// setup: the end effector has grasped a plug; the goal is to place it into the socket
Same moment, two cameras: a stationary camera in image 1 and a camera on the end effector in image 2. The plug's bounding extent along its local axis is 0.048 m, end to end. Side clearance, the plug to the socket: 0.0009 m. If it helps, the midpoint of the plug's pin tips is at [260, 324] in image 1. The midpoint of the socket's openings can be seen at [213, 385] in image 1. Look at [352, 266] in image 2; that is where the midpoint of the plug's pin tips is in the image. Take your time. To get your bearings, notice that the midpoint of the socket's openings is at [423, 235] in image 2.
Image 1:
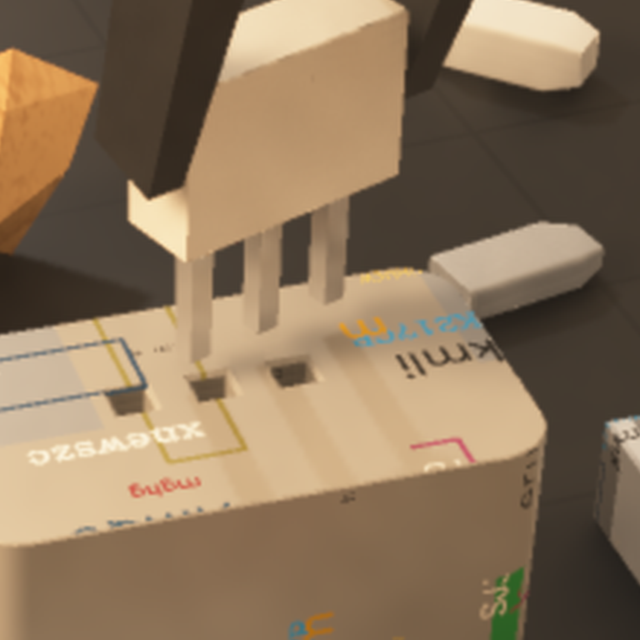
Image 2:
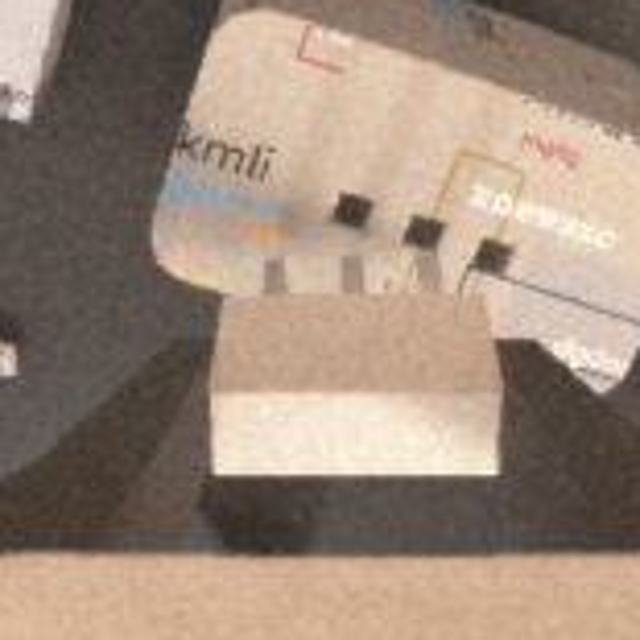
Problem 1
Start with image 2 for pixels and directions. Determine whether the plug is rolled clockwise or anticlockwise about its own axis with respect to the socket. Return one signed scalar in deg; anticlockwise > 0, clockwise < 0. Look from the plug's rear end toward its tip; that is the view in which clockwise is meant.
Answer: 19

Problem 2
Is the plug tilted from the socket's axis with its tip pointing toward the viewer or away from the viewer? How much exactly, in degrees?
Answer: 0°

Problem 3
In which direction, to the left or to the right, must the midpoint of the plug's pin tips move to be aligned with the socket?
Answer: right

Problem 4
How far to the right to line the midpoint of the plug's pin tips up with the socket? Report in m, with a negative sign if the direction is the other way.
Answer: 0.0115

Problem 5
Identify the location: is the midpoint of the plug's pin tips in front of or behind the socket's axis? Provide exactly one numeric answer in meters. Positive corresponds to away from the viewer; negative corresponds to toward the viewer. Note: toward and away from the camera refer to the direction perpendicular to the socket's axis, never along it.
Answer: 0.0032
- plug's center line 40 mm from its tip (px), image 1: [268, 80]
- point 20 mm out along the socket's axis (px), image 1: [217, 266]
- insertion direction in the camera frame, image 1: [0.03, 0.78, 0.63]
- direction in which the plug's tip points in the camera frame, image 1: [0.04, 0.77, 0.63]
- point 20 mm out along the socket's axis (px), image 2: [429, 293]
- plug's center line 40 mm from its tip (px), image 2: [355, 403]
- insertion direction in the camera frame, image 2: [0.00, -0.53, 0.85]
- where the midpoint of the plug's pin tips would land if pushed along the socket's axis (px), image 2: [352, 256]
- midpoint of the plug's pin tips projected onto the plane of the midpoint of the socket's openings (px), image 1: [259, 345]

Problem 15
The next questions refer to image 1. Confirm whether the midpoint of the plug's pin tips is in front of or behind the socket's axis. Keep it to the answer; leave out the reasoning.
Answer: behind

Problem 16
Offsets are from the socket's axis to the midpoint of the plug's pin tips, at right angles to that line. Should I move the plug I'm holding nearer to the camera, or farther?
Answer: I should move it nearer.
